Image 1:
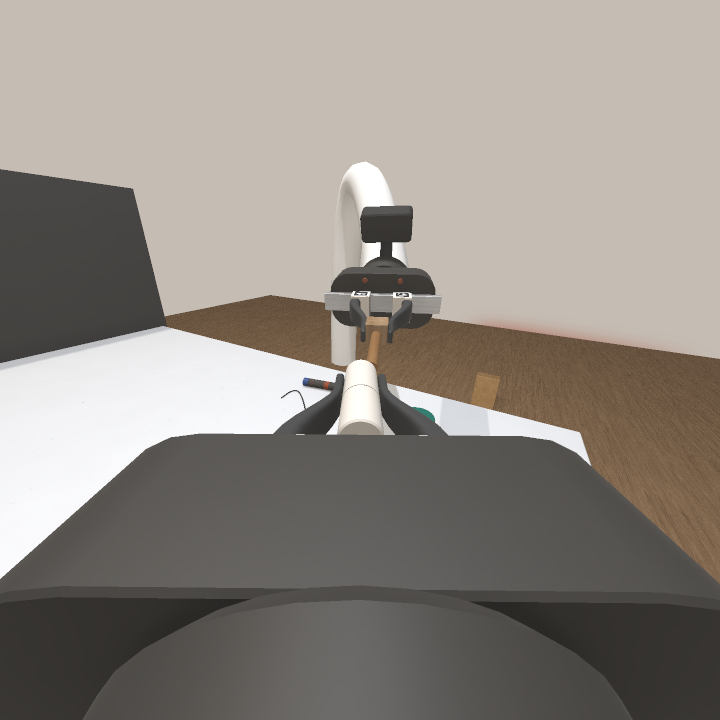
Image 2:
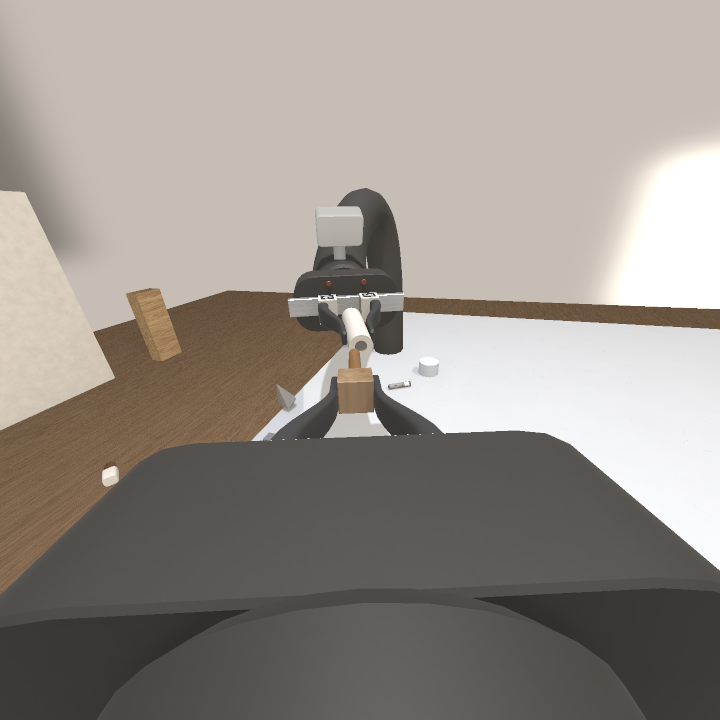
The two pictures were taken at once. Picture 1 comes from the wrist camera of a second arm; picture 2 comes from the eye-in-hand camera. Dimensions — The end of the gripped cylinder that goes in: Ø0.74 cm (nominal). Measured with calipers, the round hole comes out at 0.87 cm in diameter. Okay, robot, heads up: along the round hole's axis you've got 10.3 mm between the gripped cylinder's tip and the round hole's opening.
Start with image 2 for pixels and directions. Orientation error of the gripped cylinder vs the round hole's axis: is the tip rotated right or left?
Right

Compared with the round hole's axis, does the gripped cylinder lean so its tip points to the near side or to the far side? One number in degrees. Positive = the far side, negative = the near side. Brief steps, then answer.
Tip at (354, 353)
50 mm back along its center line: (355, 385)
If it were straight, that would be at (366, 397)
The difference has a component of 14.3 px to the near side
At about 1.6 px/mm, that's 14.3 / 1.6 = 8.9 mm
Its rear end leans asin(8.9 / 50) = 10° that way, so its tip points to the far side
So: 10
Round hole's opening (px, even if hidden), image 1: (361, 374)
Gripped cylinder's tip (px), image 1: (371, 367)
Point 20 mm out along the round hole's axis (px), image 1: (361, 361)
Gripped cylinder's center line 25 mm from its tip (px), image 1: (374, 348)
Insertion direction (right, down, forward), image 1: [-0.01, 0.34, -0.94]
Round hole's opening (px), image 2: (361, 346)
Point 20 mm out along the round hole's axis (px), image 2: (365, 359)
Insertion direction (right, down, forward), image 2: [-0.14, -0.47, 0.87]
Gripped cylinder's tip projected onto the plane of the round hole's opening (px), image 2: (352, 347)
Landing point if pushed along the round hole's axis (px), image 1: (371, 374)

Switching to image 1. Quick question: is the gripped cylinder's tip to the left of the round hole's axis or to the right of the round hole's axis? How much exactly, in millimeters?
6.0 mm right

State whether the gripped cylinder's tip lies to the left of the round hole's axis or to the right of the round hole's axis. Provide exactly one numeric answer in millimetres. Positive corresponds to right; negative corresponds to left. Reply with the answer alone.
6.0

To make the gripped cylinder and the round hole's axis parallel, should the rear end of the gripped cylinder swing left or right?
Left
